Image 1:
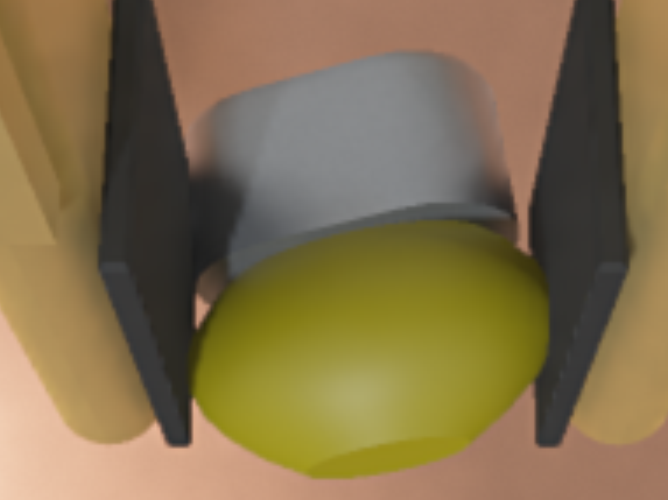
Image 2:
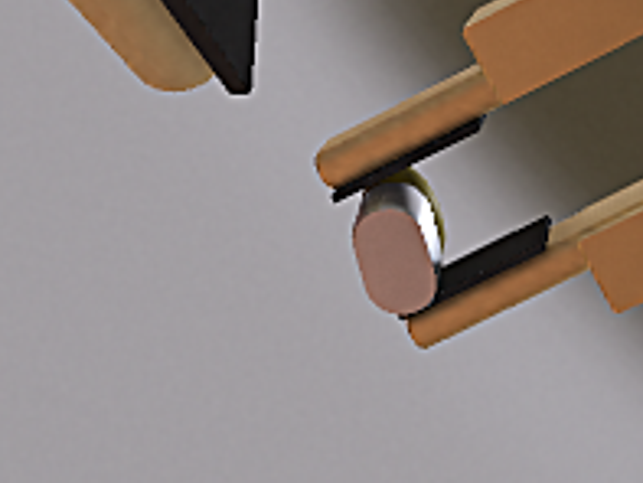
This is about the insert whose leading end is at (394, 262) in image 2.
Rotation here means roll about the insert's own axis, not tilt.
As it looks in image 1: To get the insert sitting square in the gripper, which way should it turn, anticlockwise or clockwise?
Clockwise

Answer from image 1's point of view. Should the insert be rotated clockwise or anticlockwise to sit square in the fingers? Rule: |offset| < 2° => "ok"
Clockwise

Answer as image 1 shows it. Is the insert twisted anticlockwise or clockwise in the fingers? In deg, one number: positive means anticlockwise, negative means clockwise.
+16

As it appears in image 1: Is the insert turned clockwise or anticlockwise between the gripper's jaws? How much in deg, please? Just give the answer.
Anticlockwise, 16°
